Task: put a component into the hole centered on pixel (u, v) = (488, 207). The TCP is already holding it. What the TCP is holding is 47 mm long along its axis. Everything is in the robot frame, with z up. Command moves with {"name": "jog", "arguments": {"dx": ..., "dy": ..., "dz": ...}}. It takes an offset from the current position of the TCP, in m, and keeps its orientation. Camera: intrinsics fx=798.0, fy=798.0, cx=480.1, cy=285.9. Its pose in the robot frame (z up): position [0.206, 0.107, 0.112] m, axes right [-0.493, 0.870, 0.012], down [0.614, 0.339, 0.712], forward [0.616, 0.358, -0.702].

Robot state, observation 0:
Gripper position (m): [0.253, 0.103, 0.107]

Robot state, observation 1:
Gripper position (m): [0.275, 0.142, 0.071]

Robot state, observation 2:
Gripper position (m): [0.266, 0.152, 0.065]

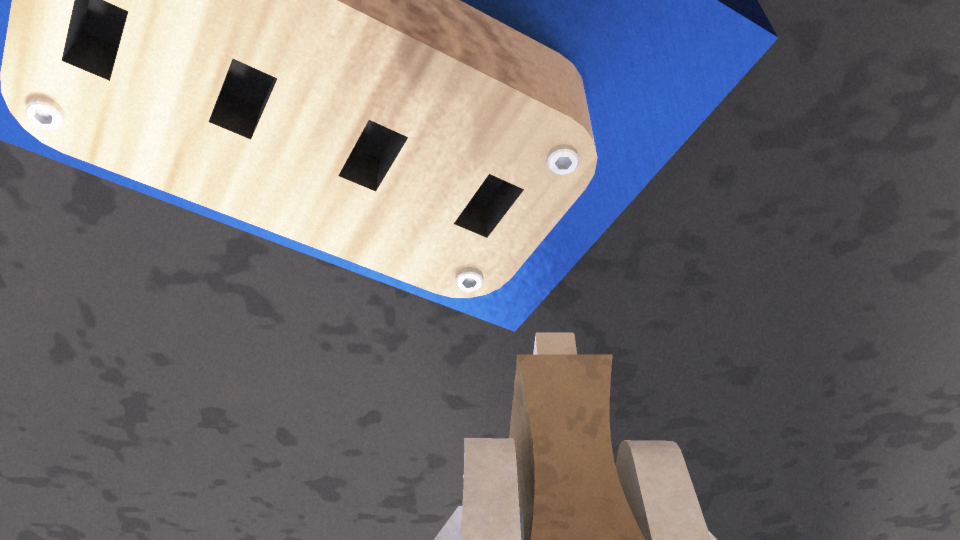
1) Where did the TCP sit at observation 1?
[0.275, 0.142, 0.071]
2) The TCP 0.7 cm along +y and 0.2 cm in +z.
{"name": "jog", "arguments": {"dx": 0.000, "dy": 0.007, "dz": 0.002}}
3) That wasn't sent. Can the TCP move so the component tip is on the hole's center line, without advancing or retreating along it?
{"name": "jog", "arguments": {"dx": 0.000, "dy": -0.008, "dz": 0.000}}
